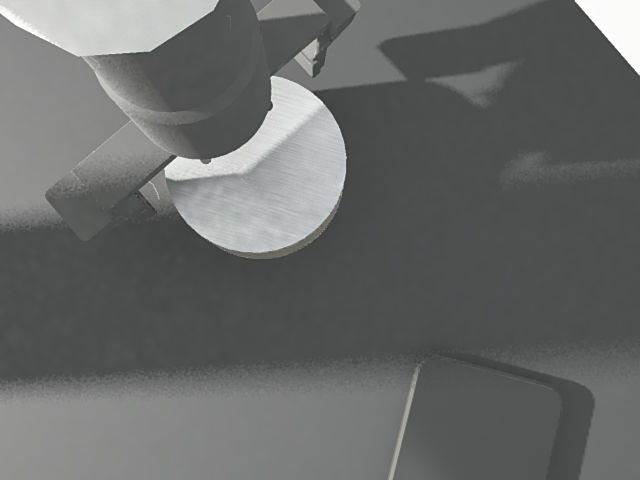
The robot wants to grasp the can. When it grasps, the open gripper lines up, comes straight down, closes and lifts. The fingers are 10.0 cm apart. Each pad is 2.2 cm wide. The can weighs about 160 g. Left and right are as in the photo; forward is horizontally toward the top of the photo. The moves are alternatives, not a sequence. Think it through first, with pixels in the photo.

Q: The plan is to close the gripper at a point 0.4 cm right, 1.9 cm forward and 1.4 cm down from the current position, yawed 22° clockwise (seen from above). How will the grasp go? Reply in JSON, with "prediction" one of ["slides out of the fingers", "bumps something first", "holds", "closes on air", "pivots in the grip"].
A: Open fingertips: (139, 129) and (324, 66)
Their height above the table: 0.8 cm
Way in: clear.
The fingers overlap it by 2.7 cm from their tips.
They meet a corner or a slope.
That's too steep for friction to hold.
Answer: {"prediction": "slides out of the fingers"}

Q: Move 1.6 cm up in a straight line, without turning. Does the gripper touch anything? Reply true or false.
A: Path of the gripper's tip: (219, 126) to (214, 116)
Height above the table: 2.2 cm to 3.7 cm
Nothing is in the way.
Answer: false

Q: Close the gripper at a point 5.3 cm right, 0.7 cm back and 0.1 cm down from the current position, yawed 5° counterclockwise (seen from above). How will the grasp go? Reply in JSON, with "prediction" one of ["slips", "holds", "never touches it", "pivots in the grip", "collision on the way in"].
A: Open fingertips: (257, 215) and (397, 69)
Their height above the table: 2.1 cm
Way in: a finger hits the can at (235, 194).
Answer: {"prediction": "collision on the way in"}
